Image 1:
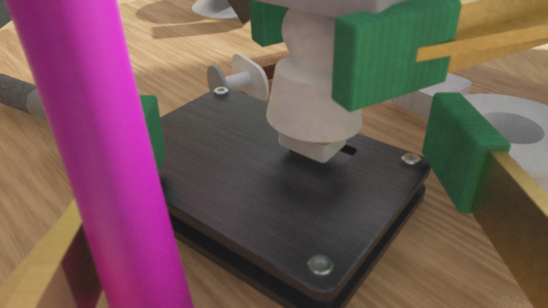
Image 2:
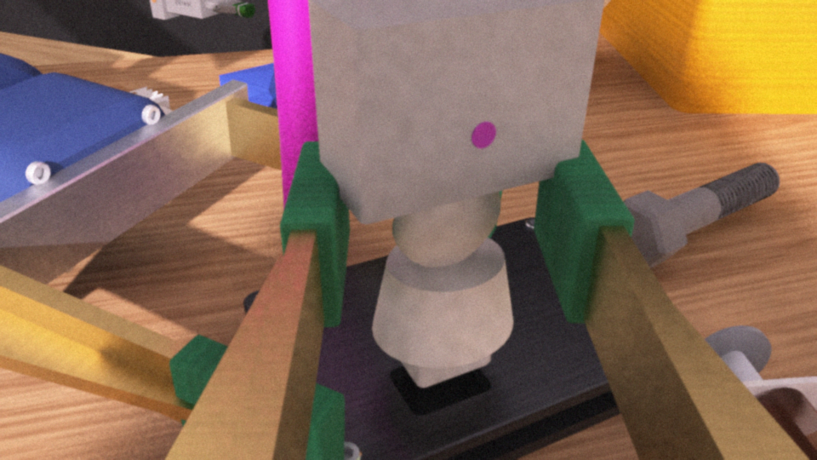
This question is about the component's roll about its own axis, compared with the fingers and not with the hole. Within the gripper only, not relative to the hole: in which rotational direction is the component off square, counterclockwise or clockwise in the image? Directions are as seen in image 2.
Counterclockwise
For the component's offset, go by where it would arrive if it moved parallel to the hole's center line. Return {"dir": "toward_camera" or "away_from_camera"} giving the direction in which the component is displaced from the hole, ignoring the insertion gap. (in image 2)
{"dir": "away_from_camera"}
